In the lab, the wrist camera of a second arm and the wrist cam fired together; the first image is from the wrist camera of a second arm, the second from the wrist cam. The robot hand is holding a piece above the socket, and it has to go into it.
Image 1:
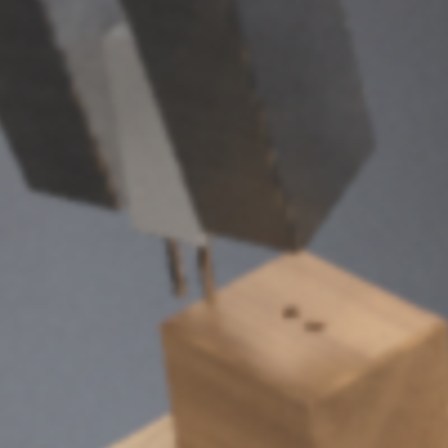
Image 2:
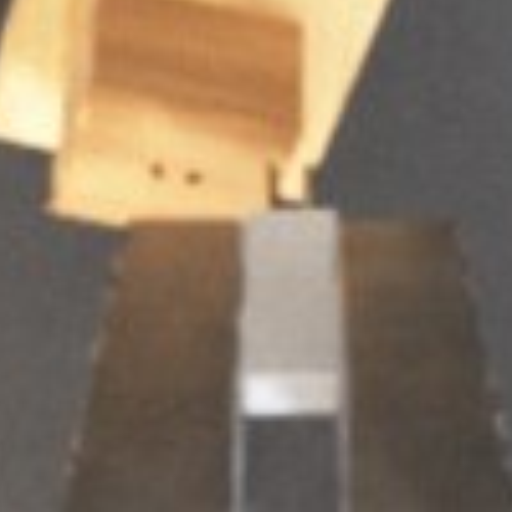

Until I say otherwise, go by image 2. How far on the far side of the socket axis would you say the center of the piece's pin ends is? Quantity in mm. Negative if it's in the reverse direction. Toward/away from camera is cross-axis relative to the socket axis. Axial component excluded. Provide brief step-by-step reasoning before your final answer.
Image 2: tip at (290, 168), socket at (174, 175)
Image 1: tip at (195, 297), socket at (302, 319)
Let g be the gap along the axis, d the offset away from image 2's camera, and s the offset to the right in image 2
s ≈ 8.2 mm
In image 2 it looks -1.0 mm out along the axis: 0.71 g + 0.71 d - 0.02 s = -1.0
In image 1 it looks -7.3 mm across the axis (right is positive): 0.6 d - 0.8 s = -7.3
Solving: g = 0.1 mm, d = -1.2 mm
So: -1.2
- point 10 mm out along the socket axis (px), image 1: (289, 193)
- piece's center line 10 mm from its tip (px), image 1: (176, 175)
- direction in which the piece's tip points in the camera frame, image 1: [0.08, 0.85, 0.51]
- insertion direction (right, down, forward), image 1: [0.06, 0.86, 0.50]
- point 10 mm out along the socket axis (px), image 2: (168, 279)
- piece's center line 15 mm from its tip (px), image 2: (290, 325)
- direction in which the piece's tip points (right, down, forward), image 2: [0.01, -0.61, 0.79]
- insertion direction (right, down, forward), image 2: [0.02, -0.63, 0.77]
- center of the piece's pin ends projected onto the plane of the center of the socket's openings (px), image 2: (290, 167)
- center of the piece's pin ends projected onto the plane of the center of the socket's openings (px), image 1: (195, 300)
